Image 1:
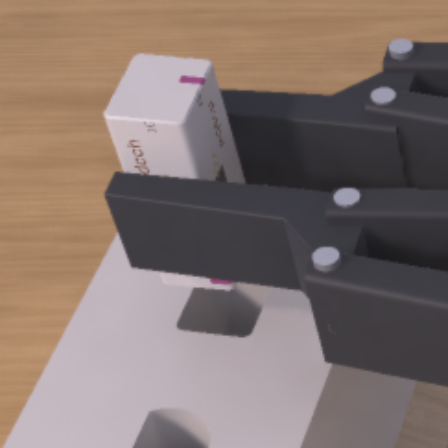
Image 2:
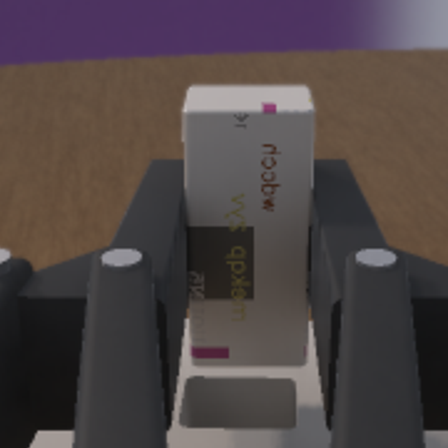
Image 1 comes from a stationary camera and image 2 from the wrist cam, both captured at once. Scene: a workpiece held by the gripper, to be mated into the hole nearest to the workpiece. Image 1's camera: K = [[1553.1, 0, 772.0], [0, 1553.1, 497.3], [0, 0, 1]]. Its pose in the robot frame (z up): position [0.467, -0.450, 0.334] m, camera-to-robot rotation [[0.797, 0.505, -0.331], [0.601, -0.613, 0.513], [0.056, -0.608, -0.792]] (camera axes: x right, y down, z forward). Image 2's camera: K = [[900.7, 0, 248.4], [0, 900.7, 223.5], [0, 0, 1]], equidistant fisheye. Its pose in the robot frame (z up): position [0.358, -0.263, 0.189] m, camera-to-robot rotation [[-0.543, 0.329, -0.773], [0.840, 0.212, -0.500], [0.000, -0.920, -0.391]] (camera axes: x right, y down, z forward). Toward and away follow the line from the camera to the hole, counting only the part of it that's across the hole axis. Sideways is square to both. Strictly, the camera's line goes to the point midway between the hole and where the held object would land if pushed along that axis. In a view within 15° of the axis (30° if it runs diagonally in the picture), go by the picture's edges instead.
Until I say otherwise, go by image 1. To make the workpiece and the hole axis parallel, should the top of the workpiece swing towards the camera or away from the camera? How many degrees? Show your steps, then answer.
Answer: If it were straight, the workpiece would be seen about 48° from end-on
It's seen about 48° from end-on
Its top leans 48 - 48 = 0°
Final answer: 0°
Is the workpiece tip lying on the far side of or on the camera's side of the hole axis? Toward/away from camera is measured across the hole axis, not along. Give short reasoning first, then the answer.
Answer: Image 1: bottom at (211, 256), hole at (227, 299)
Image 2: bottom at (248, 344), hole at (239, 402)
Let g be the gap along the axis, d the offset away from image 1's camera, and s the offset to the right in image 1
s ≈ -0.3 mm
In image 1 it looks 8.9 mm out along the axis: 0.73 g + 0.69 d = 8.9
In image 2 it looks 1.6 mm across the axis (right is positive): 0.89 d + 0.46 s = 1.6
Solving: g = 10.3 mm, d = 2.0 mm
Final answer: far side
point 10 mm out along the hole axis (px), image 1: (215, 263)
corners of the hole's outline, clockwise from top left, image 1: (205, 262), (278, 271), (249, 338), (173, 329)
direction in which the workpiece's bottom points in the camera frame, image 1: [-0.06, 0.61, 0.79]
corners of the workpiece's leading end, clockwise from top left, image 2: (194, 322), (302, 322), (307, 368), (189, 368)
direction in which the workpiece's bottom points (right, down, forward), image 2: [0.00, 0.92, 0.39]
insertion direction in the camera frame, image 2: [0.00, 0.92, 0.39]
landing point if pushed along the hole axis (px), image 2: (248, 398)
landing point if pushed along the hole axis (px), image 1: (223, 293)
